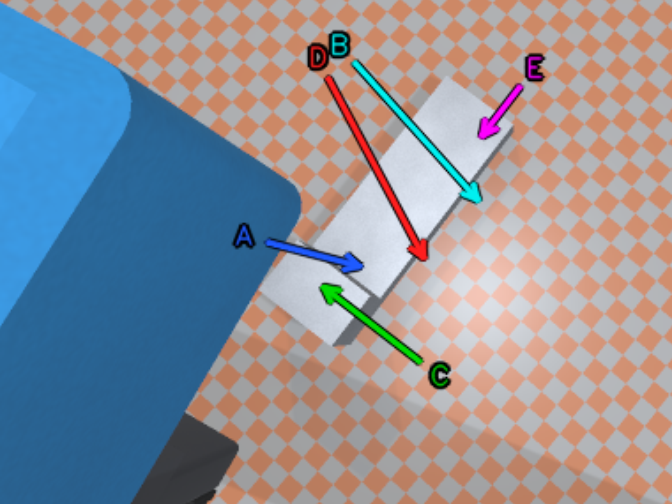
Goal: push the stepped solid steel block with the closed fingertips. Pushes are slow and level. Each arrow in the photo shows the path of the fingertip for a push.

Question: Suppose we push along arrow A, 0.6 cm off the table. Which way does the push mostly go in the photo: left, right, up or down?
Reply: right

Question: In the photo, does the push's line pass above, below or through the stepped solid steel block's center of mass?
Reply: Below it

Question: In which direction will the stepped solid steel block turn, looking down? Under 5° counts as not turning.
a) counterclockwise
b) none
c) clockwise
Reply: a
